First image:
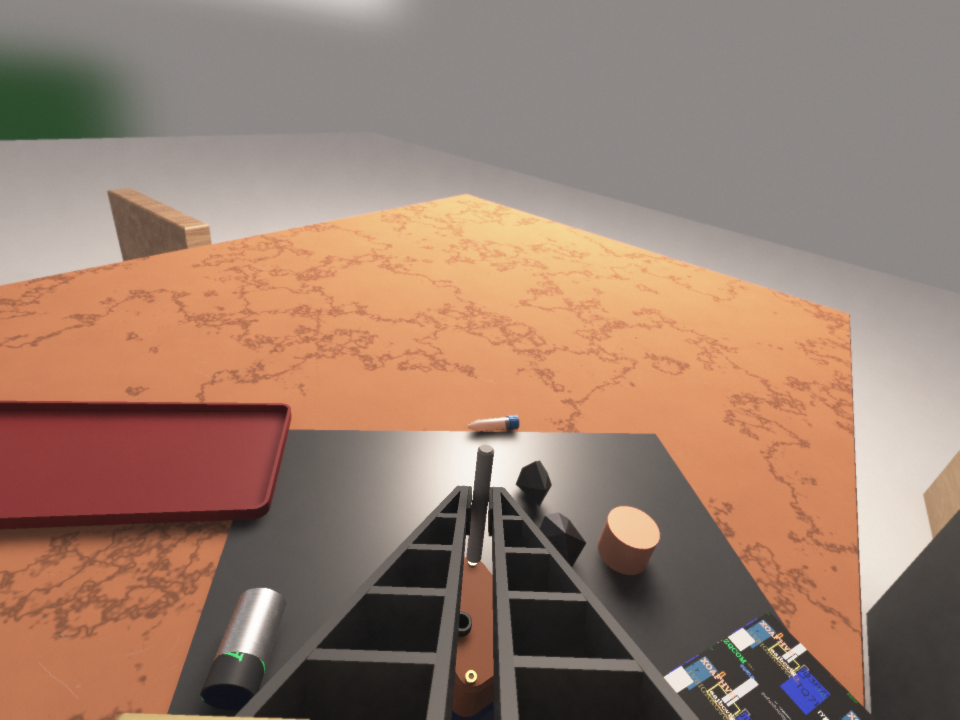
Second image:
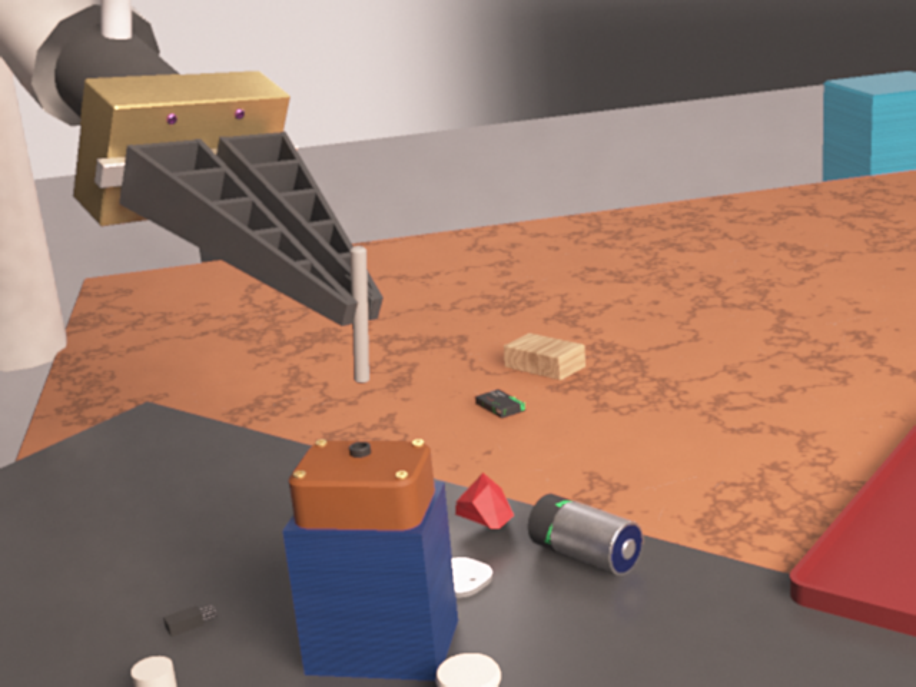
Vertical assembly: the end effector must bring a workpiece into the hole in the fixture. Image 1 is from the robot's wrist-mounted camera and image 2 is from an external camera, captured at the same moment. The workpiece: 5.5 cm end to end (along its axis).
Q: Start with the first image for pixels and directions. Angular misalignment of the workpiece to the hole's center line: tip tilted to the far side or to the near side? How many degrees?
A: near side, 4 deg
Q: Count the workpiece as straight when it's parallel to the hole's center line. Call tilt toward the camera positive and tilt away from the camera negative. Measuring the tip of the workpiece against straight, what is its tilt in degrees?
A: +4°
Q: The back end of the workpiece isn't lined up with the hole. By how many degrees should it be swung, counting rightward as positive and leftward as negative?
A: +4°
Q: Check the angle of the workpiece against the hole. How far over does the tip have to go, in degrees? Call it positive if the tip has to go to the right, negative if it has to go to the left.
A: -4°
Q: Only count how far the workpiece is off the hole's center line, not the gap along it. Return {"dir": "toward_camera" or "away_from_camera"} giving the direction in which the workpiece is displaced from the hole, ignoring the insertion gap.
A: {"dir": "away_from_camera"}
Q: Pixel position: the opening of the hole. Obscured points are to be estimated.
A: (461, 621)
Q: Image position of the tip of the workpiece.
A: (473, 558)
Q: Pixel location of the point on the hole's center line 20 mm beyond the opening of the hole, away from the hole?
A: (467, 592)
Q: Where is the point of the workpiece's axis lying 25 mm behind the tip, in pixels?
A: (478, 512)
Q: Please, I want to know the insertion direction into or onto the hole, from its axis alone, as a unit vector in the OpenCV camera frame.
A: [-0.14, 0.86, 0.50]
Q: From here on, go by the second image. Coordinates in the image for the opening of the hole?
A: (359, 445)
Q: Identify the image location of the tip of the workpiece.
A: (361, 381)
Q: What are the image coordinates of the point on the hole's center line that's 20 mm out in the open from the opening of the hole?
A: (353, 401)
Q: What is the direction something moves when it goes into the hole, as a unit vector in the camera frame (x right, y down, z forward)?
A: [0.09, 0.93, 0.34]
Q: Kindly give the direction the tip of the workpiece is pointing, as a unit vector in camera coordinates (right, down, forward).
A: [-0.01, 0.93, 0.36]
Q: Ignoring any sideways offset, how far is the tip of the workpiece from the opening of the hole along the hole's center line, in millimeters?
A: 31 mm
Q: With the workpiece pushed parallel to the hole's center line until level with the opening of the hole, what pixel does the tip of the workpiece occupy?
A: (370, 451)
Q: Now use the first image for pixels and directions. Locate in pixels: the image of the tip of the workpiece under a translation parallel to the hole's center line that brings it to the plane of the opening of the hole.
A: (464, 603)
